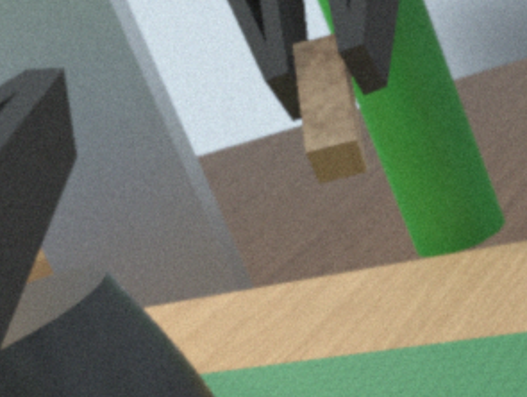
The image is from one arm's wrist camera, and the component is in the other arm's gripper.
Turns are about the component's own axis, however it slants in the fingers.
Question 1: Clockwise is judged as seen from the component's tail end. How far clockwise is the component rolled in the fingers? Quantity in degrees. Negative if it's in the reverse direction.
-8
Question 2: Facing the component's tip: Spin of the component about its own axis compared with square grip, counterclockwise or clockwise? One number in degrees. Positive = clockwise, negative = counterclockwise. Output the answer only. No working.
+8
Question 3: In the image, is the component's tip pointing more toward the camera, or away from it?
Toward
